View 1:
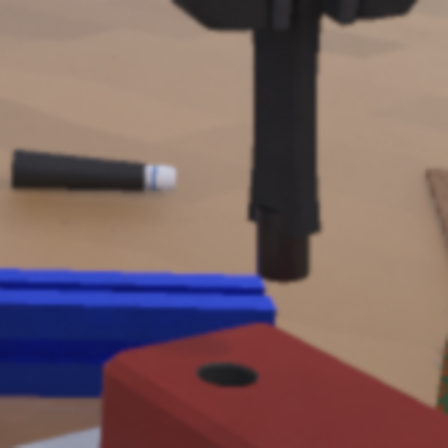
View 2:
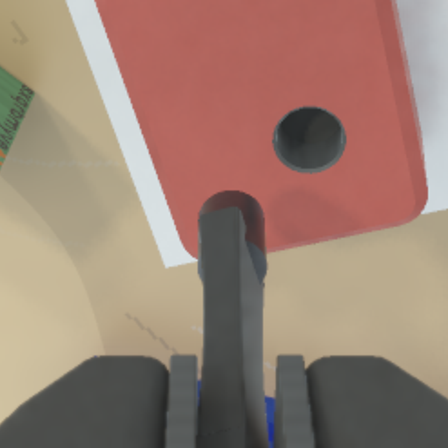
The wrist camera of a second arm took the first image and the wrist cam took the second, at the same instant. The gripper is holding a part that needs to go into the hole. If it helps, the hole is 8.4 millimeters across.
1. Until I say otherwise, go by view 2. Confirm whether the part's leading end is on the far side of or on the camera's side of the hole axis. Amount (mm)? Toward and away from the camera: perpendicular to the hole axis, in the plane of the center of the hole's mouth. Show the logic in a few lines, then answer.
View 2: tip at [231, 217], hole at [309, 140]
View 1: tip at [283, 274], hole at [227, 374]
Let g be the gap along the axis, d the offset away from view 2's camera, and s the offset to the right in view 2
s ≈ -8.6 mm
In view 2 it looks 9.1 mm out along the axis: 0.45 g + 0.89 d + 0.06 s = 9.1
In view 1 it looks 15.4 mm out along the axis: 0.92 g + 0.37 d - 0.14 s = 15.4
Solving: g = 13.9 mm, d = 3.8 mm
Answer: Far side, 3.8 mm
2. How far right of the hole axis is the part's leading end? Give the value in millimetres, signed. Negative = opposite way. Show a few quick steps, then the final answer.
Tip at [231, 217], hole at [309, 140]
Gap along the axis ≈ 13.9 mm
Pushed straight in, it lands at [239, 161]
Its miss has a component of 68.0 px left
Scale that way ≈ 7.9 px/mm
Offset = 68.0 / 7.9 = 8.6 mm
Answer: -8.6
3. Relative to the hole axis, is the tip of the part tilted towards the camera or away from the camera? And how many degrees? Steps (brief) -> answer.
Tip at [231, 217]
30 mm back along its center line: [234, 379]
If it were straight, that would be at [209, 373]
The difference has a component of 4.9 px away from the camera
At about 7.88 px/mm, that's 4.9 / 7.88 = 0.6 mm
Its back end leans asin(0.6 / 30) = 1° that way, so its tip points towards the camera
Answer: Towards, 1 deg
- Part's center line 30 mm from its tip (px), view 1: [285, 70]
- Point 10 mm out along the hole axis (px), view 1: [233, 310]
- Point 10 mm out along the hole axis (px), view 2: [307, 179]
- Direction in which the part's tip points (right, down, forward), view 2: [0.00, -0.68, 0.74]
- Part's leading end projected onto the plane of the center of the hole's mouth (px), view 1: [273, 361]
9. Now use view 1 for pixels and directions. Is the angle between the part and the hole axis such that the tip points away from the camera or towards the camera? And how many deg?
Away, 1 deg
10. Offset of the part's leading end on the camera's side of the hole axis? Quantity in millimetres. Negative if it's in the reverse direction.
-6.7
